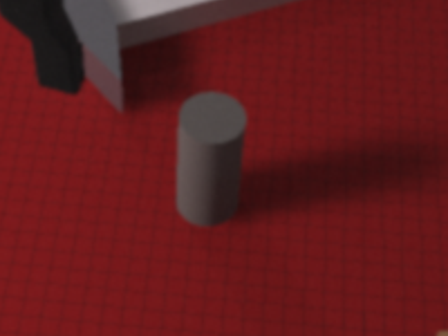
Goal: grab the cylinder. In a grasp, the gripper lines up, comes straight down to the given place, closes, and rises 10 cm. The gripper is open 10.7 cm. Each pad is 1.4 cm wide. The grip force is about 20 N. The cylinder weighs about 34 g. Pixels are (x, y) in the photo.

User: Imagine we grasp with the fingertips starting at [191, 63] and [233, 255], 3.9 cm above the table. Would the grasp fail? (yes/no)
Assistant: no
